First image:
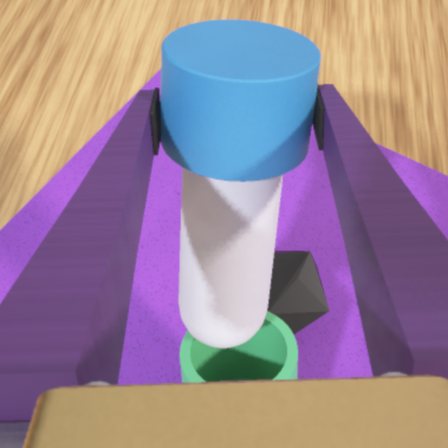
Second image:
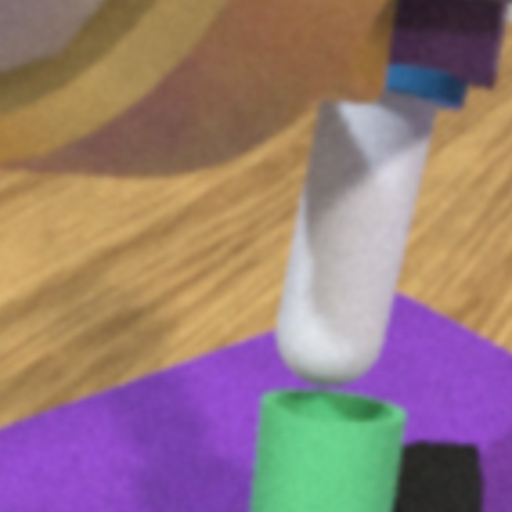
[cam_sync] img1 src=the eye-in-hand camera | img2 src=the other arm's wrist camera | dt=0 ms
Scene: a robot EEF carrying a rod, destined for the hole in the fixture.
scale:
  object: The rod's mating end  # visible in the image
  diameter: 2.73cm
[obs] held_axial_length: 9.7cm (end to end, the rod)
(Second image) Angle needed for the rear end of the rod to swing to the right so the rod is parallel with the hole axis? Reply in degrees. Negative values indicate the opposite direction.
-5

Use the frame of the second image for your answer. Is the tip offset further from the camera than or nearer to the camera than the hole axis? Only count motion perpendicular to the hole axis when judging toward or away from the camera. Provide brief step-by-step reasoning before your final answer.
The second image: tip at [319, 383], hole at [333, 405]
The first image: tip at [221, 332], hole at [238, 349]
Let g be the gap along the axis, d the offset away from the second image's camera, and s the offset to the right in the second image
s ≈ -4.4 mm
In the second image it looks 5.3 mm out along the axis: 0.98 g + 0.22 d = 5.3
In the first image it looks 5.3 mm out along the axis: 0.66 g + 0.73 d + 0.18 s = 5.3
Solving: g = 4.4 mm, d = 4.3 mm
So: Further

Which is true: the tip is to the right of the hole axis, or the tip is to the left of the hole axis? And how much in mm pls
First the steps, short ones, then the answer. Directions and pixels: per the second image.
Tip at [319, 383], hole at [333, 405]
Gap along the axis ≈ 4.5 mm
Pushed straight in, it lands at [317, 400]
Its miss has a component of 17.2 px to the left
Scale that way ≈ 3.89 px/mm
Offset = 17.2 / 3.89 = 4.4 mm
So: 4.4 mm left
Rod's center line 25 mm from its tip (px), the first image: [225, 271]
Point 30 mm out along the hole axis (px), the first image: [236, 277]
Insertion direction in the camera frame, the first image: [0.03, 0.88, 0.47]
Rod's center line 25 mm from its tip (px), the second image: [339, 286]
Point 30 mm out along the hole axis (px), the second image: [348, 286]
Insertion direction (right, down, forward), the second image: [-0.10, 0.94, 0.32]
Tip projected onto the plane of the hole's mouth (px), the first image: [221, 342]
